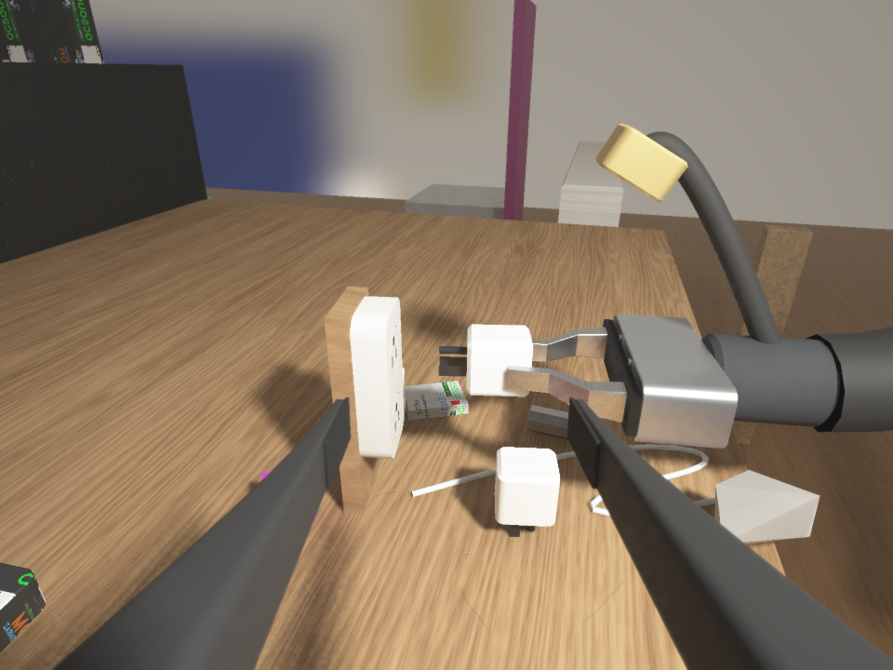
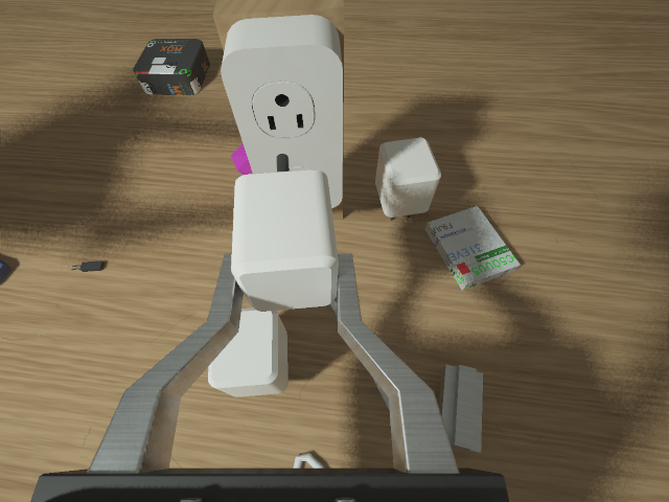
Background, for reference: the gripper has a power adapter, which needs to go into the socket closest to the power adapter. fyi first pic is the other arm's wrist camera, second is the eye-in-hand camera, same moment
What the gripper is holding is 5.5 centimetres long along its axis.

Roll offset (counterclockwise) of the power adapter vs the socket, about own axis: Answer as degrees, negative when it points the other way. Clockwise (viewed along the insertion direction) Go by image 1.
-2
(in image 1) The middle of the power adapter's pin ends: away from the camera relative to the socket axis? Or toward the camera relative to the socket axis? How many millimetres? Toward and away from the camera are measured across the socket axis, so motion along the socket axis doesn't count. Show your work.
Image 1: tip at (439, 358), socket at (394, 349)
Image 2: tip at (284, 167), socket at (284, 112)
Let g be the gap along the axis, d the offset away from image 1's camera, and s the offset downward in image 1
s ≈ 4.1 mm
In image 1 it looks 27.8 mm out along the axis: 0.98 g + 0.18 d = 27.8
In image 2 it looks 0.5 mm across the axis (right is positive): 0.95 d - 0.32 s = 0.5
Solving: g = 28.0 mm, d = 1.9 mm
=> Away, 1.9 mm
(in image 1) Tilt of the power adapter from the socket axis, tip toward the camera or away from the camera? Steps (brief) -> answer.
If it were straight, the power adapter would be seen about 85° from end-on
It's seen about 87° from end-on
Its back end leans 87 - 85 = 2° away from the camera, so its tip points toward the camera
=> Toward
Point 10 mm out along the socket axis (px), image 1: (410, 350)
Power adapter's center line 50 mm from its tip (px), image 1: (520, 360)
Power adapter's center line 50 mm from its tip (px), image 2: (289, 278)
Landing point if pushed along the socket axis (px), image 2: (285, 121)
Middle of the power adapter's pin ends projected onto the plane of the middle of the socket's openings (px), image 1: (394, 356)
